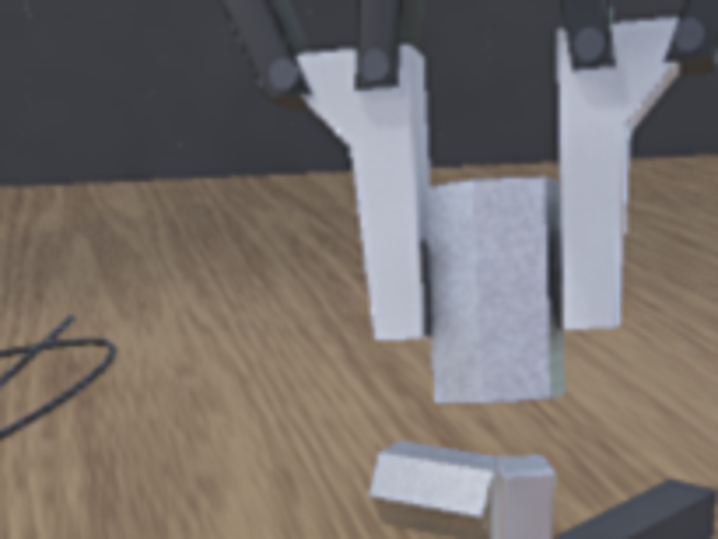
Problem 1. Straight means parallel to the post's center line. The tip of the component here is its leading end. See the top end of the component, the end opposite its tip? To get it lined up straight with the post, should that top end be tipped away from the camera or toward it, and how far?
Toward the camera, 12 degrees.

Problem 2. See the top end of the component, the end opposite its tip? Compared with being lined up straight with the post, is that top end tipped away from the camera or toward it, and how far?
Away from the camera, 12 degrees.

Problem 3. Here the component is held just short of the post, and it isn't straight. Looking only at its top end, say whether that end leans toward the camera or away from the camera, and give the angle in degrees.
Away from the camera, 12°

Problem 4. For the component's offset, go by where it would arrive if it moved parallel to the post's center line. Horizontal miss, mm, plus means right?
-4 mm

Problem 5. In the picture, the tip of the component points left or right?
right

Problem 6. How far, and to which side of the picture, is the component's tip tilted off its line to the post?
4° to the right

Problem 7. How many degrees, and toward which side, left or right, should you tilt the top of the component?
4 degrees, right
